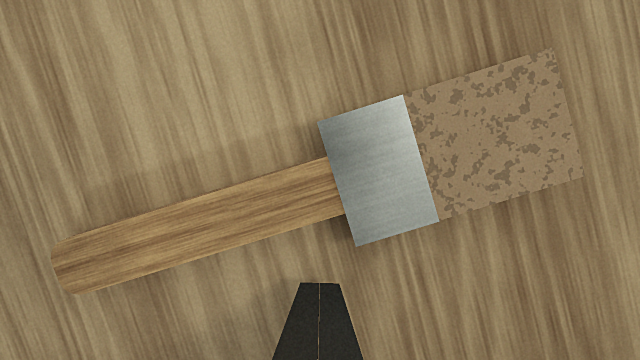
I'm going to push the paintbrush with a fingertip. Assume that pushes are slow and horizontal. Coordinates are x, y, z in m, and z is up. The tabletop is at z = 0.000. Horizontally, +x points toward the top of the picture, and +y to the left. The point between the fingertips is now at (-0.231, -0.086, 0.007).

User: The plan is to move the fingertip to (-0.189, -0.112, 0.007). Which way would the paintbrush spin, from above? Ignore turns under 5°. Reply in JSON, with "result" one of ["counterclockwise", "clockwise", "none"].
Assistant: {"result": "counterclockwise"}

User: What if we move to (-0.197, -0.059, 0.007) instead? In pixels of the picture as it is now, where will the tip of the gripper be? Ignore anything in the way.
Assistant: (233, 193)

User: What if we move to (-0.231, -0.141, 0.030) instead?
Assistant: (528, 333)

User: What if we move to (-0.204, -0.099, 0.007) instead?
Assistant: (360, 213)

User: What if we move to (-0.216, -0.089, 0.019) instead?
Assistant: (331, 262)
